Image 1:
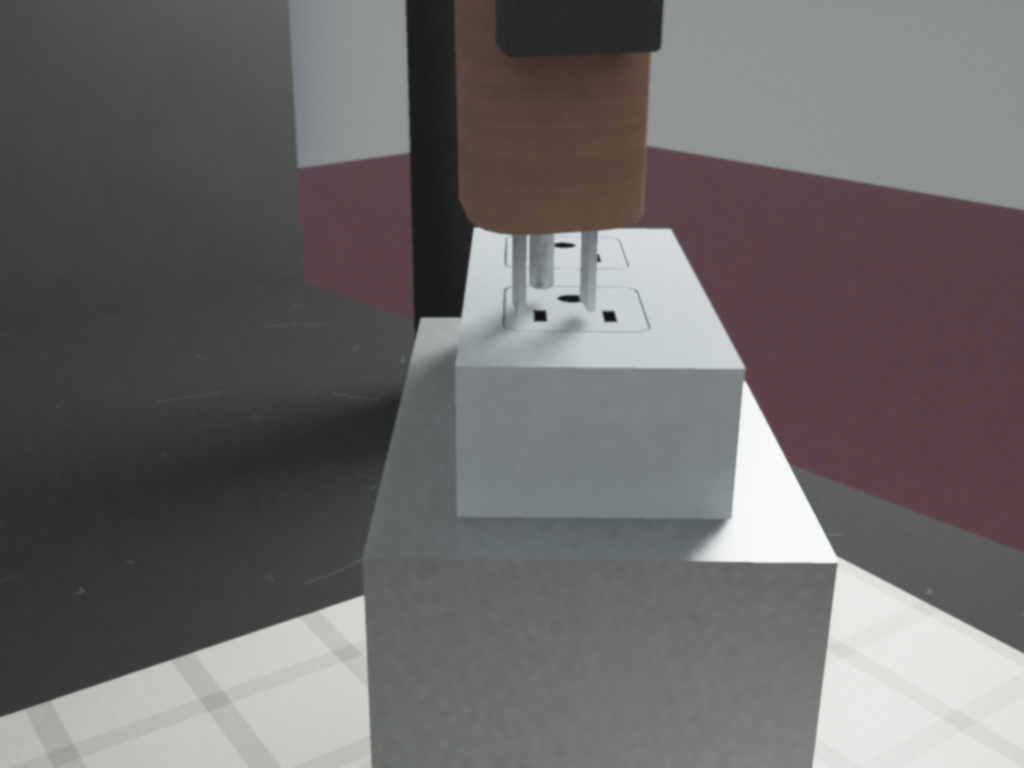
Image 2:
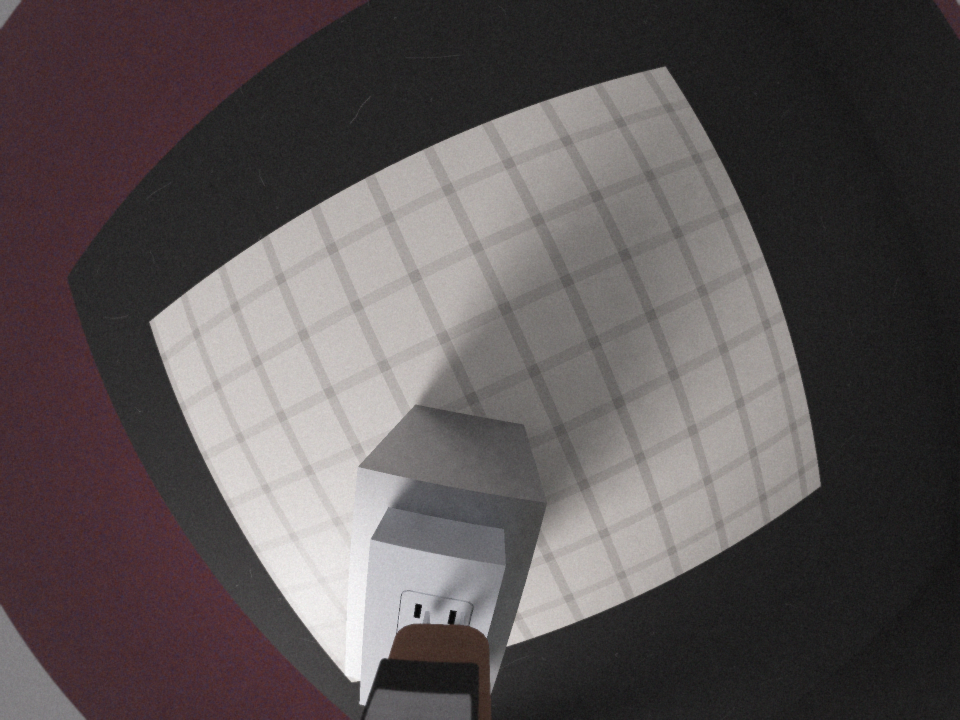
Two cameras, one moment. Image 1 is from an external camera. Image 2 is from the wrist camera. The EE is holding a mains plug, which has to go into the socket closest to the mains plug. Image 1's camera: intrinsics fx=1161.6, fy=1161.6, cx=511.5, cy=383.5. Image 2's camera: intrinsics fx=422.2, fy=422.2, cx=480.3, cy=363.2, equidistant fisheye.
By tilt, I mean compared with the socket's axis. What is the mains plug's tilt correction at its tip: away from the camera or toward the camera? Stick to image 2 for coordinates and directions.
The tip needs 6° toward the camera.
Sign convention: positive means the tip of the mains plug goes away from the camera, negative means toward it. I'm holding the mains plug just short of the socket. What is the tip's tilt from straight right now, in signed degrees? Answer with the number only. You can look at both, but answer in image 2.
6
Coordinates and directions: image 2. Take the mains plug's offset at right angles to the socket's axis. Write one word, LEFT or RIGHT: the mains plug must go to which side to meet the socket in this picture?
LEFT
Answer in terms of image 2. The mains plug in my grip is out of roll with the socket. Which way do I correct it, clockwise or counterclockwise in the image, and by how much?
Clockwise, by 10°.
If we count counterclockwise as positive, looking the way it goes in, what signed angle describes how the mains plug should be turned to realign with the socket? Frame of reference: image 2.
-10°
